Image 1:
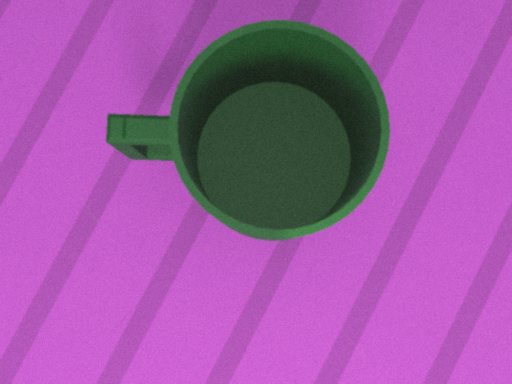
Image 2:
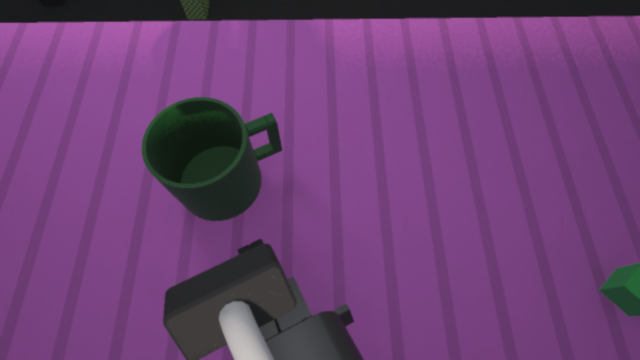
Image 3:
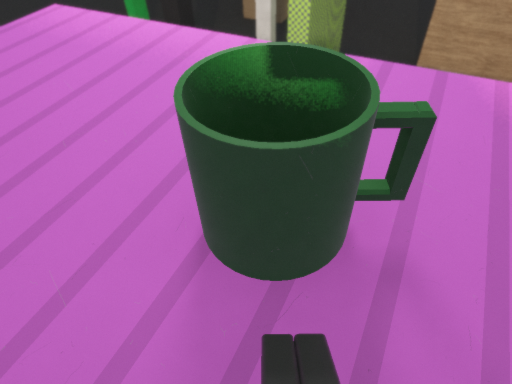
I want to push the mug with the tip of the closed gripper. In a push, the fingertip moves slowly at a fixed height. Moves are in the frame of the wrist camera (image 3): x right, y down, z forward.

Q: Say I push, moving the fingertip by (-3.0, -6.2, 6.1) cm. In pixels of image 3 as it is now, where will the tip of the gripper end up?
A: (226, 186)

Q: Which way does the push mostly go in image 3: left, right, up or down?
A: up

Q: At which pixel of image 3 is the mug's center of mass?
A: (285, 172)

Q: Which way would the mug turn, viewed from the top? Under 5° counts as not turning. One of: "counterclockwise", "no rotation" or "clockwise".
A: clockwise

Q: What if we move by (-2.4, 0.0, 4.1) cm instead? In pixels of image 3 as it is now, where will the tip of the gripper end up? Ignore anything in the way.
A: (233, 315)

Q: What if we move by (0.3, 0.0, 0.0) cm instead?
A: (300, 355)
